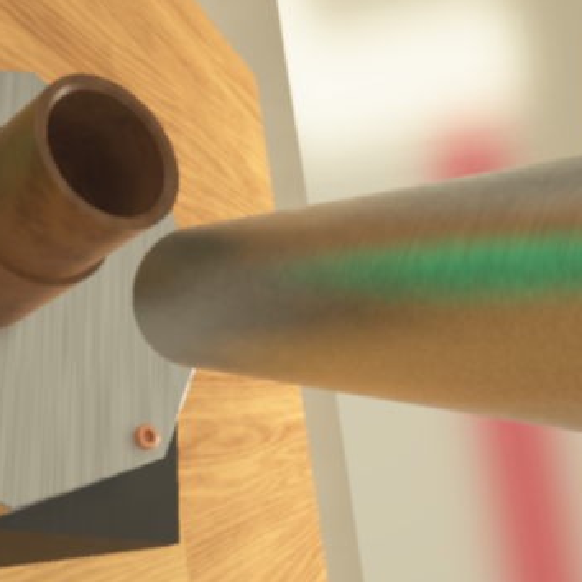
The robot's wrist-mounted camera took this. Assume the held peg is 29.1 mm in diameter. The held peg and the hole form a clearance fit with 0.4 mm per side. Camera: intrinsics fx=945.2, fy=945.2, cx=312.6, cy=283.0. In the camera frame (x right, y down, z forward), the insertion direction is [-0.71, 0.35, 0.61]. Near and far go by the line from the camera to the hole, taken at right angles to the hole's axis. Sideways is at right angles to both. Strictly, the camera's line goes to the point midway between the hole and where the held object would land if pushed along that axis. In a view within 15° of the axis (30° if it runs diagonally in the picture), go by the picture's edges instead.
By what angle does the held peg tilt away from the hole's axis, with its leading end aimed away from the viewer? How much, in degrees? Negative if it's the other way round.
+27
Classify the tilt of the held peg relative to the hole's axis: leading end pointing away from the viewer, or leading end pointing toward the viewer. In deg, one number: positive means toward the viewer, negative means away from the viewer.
-27
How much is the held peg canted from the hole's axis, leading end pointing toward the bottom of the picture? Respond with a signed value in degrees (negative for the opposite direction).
-7
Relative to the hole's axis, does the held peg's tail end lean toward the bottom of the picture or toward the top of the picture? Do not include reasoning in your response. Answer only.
down
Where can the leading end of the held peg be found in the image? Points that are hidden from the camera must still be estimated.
(200, 297)
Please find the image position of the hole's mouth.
(111, 150)
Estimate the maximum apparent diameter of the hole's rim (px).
145 px
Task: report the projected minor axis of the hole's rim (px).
98 px
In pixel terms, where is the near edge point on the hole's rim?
(64, 174)
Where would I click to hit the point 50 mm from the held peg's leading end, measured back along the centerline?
(321, 296)
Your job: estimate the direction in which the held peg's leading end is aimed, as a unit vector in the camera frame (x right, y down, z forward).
[-0.49, 0.02, 0.87]
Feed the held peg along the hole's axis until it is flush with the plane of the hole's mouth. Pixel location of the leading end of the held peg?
(176, 310)
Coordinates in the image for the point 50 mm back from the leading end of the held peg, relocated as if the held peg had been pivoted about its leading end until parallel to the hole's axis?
(385, 198)
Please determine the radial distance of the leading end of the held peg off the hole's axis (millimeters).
37 mm
